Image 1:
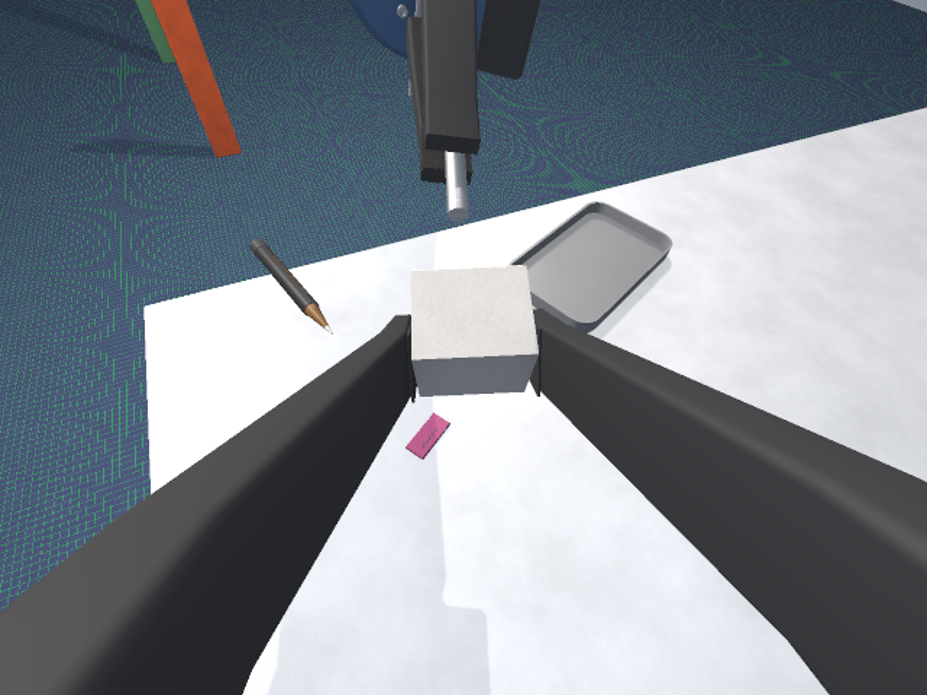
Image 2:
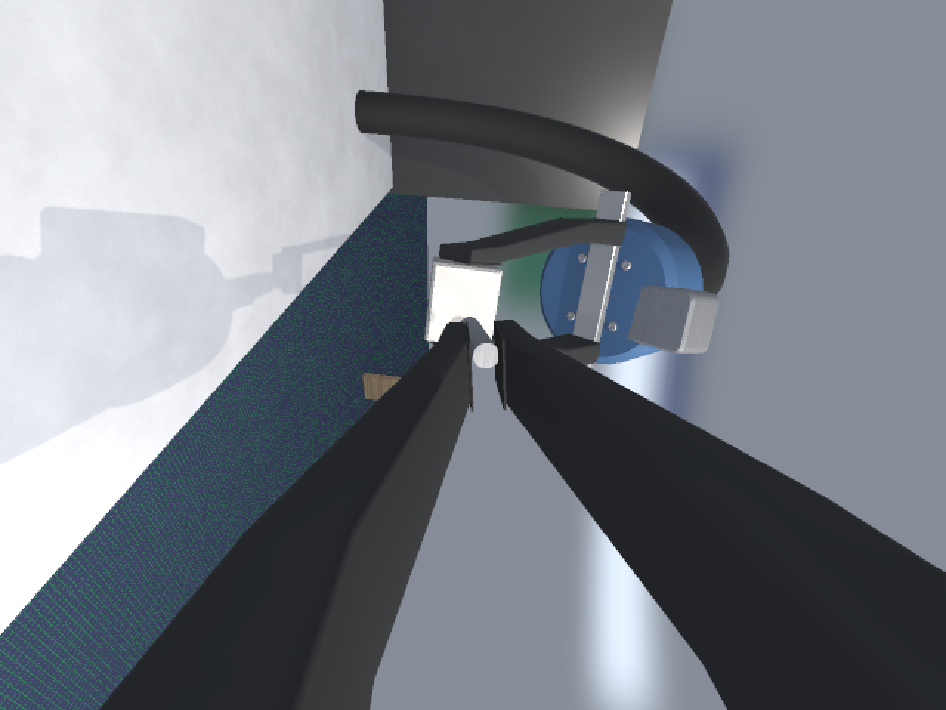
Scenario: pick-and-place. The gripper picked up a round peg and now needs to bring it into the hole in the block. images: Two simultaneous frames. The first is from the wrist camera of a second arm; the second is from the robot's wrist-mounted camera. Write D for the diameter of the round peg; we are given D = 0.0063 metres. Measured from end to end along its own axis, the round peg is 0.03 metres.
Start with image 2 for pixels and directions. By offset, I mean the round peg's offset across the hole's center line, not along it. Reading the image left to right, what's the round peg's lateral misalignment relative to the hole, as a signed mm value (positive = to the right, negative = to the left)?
+1.7 mm
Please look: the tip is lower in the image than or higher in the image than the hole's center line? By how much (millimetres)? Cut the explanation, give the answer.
Higher, 5.6 mm
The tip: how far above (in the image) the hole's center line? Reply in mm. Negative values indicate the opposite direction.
5.6
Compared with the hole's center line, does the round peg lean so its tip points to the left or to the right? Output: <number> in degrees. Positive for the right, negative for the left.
-3
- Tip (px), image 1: (458, 214)
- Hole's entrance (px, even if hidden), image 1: (441, 294)
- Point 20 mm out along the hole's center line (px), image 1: (439, 235)
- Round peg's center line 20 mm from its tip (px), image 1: (455, 162)
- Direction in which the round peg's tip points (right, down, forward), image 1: [0.04, 0.92, -0.39]
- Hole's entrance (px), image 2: (458, 325)
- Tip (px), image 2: (469, 326)
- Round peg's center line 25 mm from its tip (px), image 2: (483, 350)
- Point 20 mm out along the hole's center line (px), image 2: (462, 339)
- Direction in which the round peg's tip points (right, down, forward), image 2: [-0.12, -0.28, 0.95]
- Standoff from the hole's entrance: 26.6 mm
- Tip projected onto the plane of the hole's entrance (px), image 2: (463, 309)
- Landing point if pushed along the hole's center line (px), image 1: (463, 291)
